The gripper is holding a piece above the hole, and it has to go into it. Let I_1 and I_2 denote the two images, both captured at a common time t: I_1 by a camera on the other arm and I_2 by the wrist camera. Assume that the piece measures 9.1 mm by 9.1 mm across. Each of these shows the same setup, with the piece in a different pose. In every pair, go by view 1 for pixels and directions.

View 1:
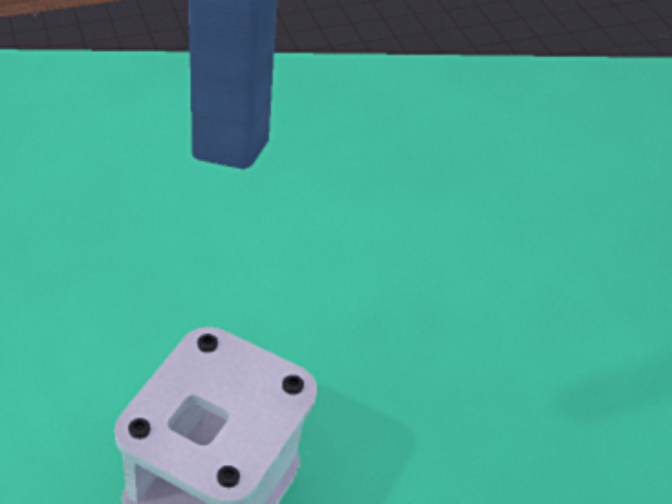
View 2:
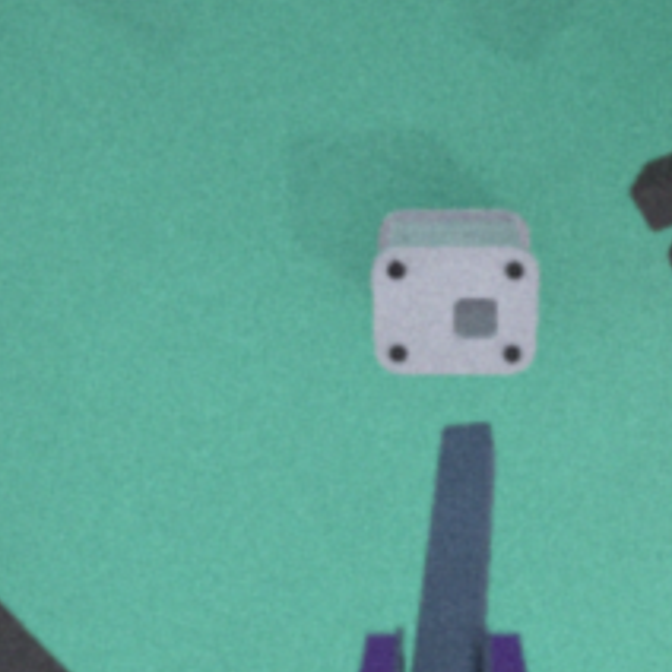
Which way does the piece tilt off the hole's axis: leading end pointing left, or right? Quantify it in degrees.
3° right

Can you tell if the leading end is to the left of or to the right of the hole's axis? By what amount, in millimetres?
2.8 mm right

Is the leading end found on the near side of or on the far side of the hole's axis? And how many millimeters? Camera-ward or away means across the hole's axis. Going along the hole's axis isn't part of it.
1.8 mm to the far side

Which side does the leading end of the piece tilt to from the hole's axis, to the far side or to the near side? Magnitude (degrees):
6° to the near side
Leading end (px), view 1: (230, 149)
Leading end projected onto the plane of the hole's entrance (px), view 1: (212, 413)
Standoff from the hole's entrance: 65.5 mm

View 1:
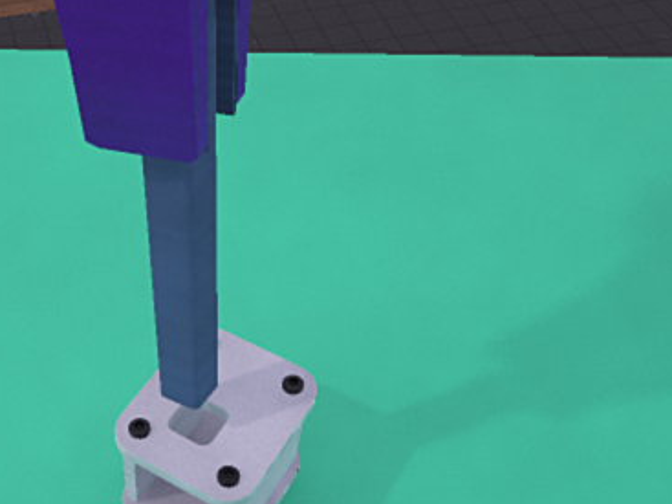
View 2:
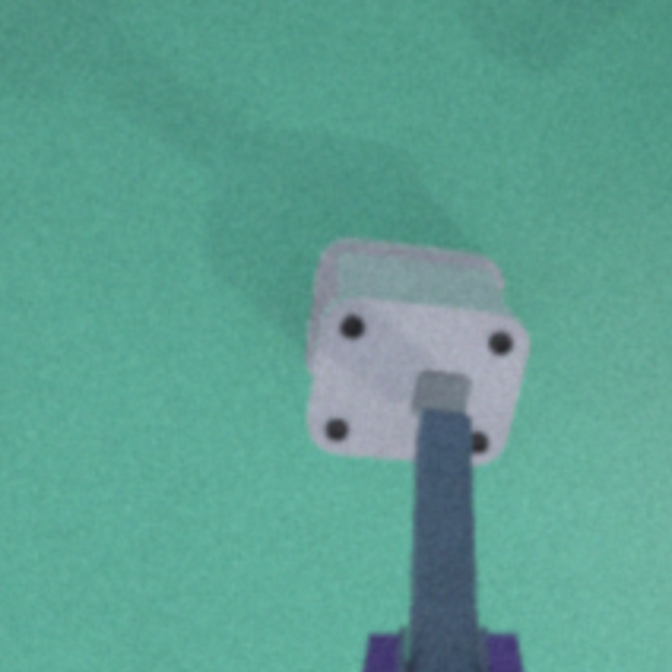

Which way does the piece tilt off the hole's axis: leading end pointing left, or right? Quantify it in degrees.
3° right

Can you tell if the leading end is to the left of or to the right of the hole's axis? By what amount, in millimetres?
2.0 mm left

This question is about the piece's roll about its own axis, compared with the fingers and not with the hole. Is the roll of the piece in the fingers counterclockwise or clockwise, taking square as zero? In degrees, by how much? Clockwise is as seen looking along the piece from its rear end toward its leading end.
10° clockwise

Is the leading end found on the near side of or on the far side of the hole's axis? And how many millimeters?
1.4 mm to the far side

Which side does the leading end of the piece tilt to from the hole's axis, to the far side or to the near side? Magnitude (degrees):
8° to the near side
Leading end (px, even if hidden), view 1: (189, 390)
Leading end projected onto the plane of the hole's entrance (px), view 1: (188, 414)
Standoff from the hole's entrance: 8.3 mm

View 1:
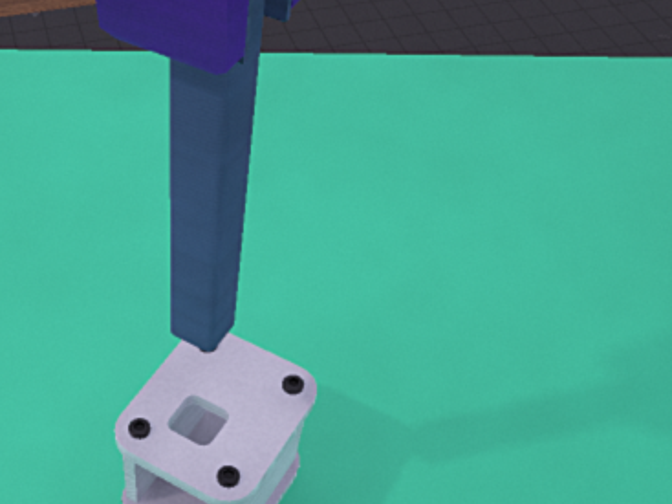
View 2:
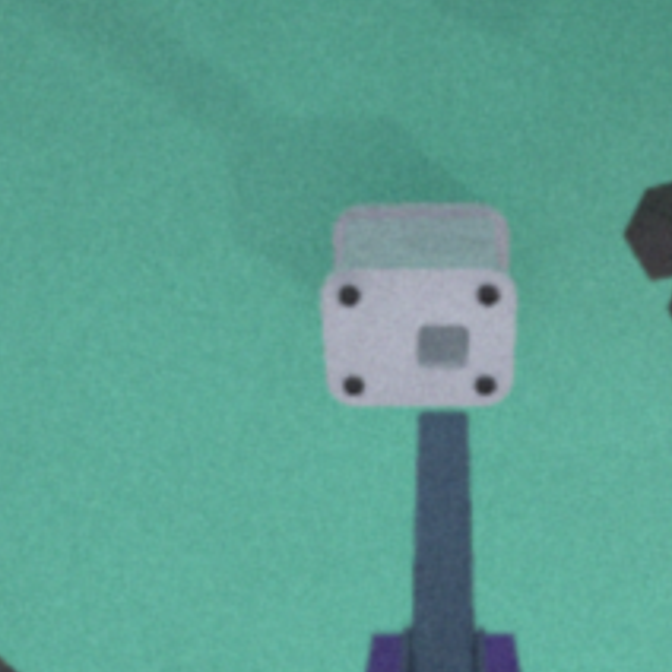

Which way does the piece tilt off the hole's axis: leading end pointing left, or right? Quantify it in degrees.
0°

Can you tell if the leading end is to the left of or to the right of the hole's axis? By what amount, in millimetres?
0.0 mm

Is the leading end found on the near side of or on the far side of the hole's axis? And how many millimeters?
0.0 mm

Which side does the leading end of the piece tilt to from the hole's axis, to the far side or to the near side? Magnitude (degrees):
0°
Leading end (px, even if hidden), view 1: (202, 328)
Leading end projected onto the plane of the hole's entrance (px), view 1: (198, 419)
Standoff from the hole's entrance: 28.8 mm

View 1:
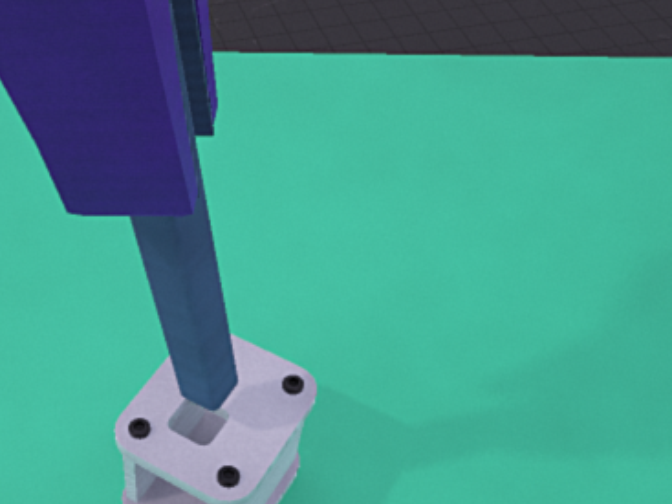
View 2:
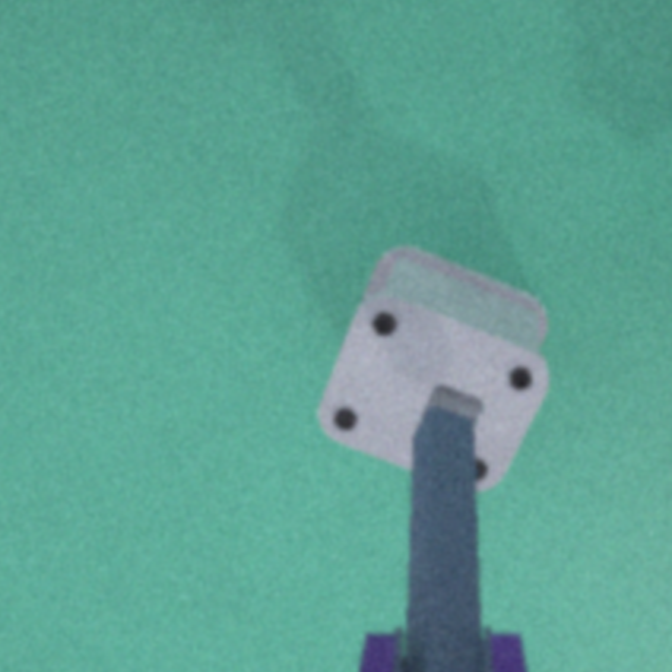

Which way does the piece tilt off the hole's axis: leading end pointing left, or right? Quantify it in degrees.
9° right

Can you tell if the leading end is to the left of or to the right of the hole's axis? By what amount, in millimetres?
1.9 mm right

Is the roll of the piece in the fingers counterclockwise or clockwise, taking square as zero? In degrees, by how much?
24° clockwise

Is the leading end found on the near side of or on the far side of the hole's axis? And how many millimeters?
0.6 mm to the far side

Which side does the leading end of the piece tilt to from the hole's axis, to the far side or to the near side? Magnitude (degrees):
3° to the far side
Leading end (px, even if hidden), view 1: (209, 387)
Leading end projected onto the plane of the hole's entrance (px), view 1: (207, 418)
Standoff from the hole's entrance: 10.4 mm

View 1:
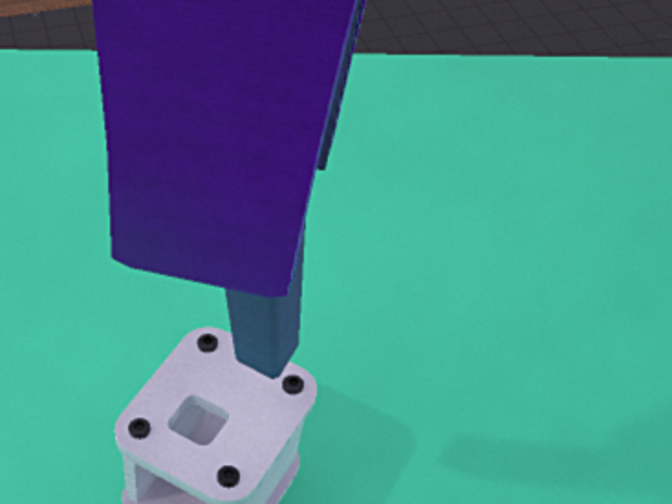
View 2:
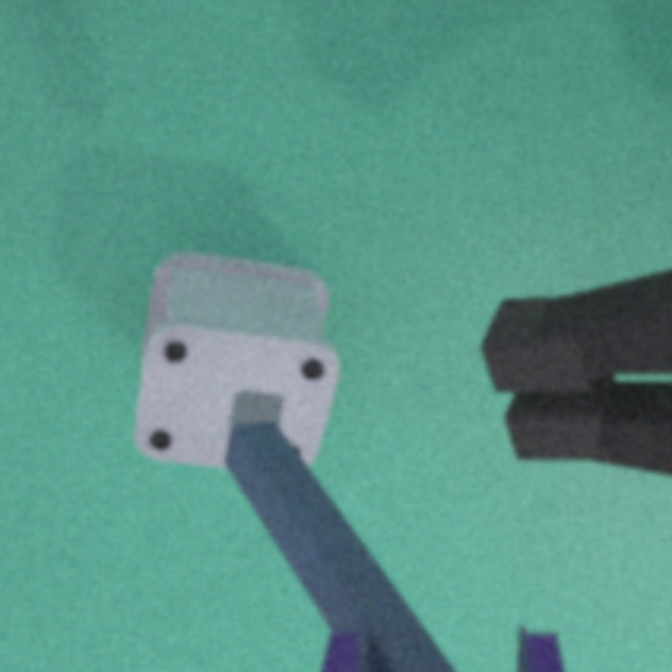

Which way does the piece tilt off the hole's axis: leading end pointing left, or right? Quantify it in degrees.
5° right

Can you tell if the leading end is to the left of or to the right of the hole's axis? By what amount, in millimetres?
11.8 mm right

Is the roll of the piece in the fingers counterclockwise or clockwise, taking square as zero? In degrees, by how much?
18° clockwise

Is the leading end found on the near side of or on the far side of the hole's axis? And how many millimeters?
1.2 mm to the near side

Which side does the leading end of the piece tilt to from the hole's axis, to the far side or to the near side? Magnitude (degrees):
19° to the far side
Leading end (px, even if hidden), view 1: (267, 349)
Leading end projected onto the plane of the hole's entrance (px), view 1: (255, 430)
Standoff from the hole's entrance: 25.8 mm

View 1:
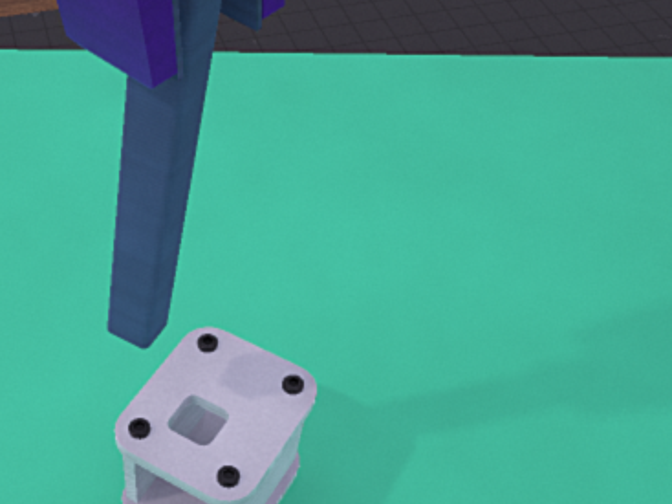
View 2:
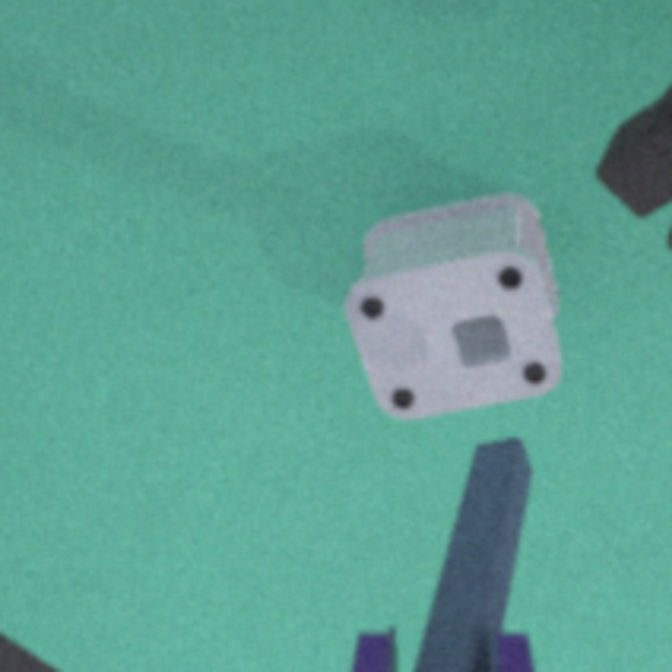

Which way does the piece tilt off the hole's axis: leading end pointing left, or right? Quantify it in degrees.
7° left

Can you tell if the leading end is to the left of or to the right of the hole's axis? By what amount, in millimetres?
11.9 mm left

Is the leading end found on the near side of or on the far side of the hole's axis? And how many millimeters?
5.4 mm to the far side

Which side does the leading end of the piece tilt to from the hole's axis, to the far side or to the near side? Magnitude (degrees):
1° to the near side
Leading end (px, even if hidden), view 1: (137, 326)
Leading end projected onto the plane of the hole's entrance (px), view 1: (141, 399)
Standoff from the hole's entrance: 23.1 mm
